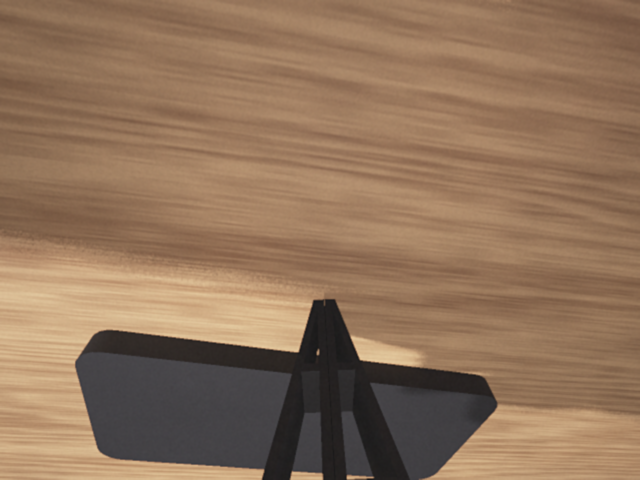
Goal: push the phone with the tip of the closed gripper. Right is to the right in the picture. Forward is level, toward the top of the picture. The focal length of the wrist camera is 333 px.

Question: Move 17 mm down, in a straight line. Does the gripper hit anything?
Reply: Yes.
